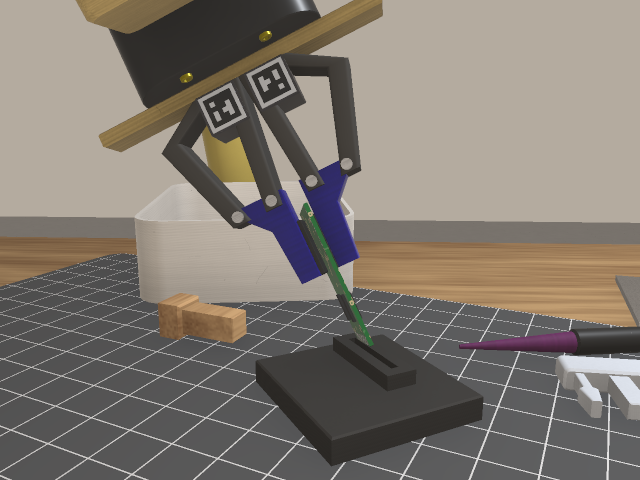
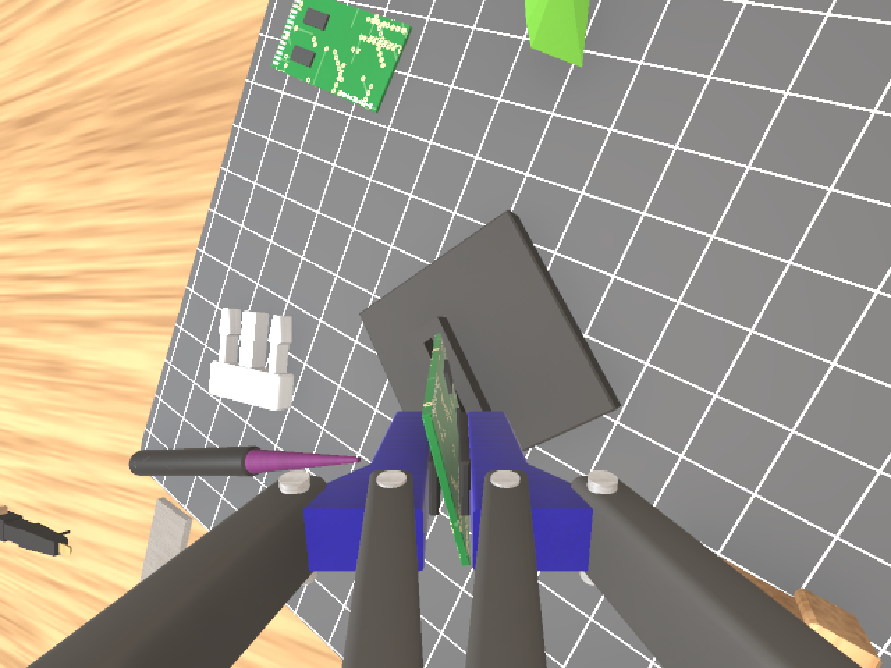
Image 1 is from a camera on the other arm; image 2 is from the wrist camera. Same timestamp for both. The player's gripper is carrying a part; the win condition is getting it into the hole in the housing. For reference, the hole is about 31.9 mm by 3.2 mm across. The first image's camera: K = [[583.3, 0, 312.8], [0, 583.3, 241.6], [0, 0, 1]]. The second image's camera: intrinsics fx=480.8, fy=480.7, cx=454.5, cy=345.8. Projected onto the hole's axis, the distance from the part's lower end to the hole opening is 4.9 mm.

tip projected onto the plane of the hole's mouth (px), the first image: (365, 353)
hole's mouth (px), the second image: (449, 386)
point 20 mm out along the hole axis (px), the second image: (415, 393)
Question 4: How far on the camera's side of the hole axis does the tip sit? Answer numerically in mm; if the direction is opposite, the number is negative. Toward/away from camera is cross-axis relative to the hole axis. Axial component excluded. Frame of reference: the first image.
2
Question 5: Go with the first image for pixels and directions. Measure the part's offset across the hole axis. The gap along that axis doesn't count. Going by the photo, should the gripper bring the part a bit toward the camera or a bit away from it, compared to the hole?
A bit away from the camera, 2 mm.
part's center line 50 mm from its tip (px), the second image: (447, 469)
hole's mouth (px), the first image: (372, 352)
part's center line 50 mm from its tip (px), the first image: (312, 227)
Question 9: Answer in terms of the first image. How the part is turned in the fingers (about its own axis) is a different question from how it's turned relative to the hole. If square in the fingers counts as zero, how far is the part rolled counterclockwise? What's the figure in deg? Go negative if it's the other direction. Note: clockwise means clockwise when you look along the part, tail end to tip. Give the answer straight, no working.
13
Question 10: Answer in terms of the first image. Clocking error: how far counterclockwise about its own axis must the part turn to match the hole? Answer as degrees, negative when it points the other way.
19
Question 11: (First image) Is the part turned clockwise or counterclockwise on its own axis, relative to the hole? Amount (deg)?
clockwise, 19°
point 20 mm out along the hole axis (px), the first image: (373, 304)
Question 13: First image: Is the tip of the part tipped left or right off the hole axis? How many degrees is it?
right, 26°
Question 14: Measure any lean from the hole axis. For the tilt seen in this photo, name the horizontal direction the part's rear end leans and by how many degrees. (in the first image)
Left, 26°
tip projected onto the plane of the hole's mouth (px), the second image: (457, 381)
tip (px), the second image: (450, 382)
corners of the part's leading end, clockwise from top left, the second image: (435, 334), (440, 332), (464, 428), (459, 429)
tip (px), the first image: (365, 342)
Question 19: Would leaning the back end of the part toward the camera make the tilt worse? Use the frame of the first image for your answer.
No
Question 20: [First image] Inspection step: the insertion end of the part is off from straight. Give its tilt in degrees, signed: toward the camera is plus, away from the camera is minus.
13°
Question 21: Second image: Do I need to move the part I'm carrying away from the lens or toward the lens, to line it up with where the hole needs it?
I need to move it away from the lens.
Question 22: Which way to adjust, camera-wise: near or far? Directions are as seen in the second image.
Far.
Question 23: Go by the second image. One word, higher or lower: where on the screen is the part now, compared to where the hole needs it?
higher
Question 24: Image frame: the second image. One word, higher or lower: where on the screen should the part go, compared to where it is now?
lower
